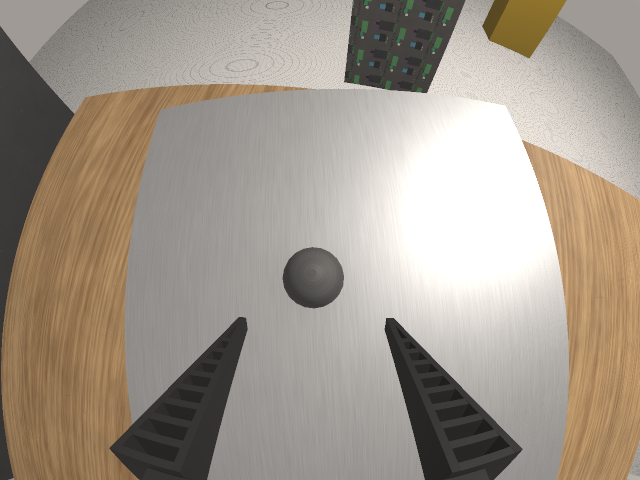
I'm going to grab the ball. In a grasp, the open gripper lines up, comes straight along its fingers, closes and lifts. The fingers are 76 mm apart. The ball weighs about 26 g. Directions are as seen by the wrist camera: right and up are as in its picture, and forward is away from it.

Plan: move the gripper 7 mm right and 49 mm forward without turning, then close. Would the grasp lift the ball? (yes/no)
no
